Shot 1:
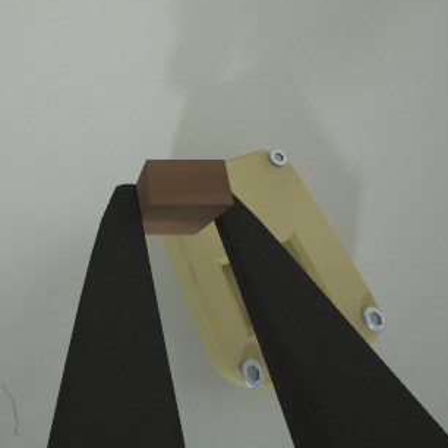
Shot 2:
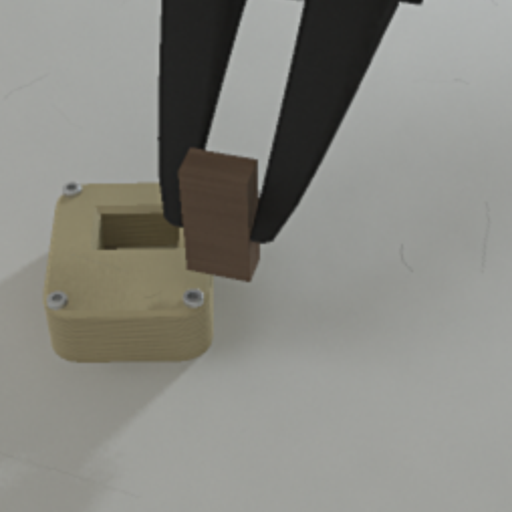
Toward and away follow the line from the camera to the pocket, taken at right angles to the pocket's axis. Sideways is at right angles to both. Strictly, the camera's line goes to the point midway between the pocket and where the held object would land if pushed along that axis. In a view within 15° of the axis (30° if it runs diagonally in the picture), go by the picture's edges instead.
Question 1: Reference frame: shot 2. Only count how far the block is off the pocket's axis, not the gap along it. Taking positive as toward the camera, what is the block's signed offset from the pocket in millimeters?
+29 mm
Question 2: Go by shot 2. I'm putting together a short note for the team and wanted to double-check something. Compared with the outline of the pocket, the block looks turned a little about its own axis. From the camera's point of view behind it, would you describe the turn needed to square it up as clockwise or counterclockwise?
Counterclockwise
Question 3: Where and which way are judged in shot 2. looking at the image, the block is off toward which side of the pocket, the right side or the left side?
the right side
